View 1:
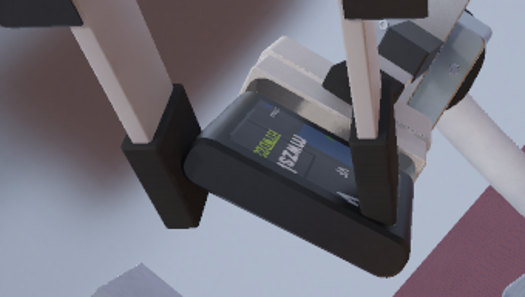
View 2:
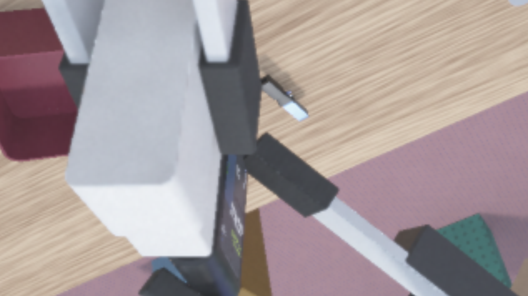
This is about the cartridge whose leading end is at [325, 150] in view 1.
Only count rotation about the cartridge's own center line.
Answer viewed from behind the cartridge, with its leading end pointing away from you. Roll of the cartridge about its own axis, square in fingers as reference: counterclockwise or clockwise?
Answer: Clockwise
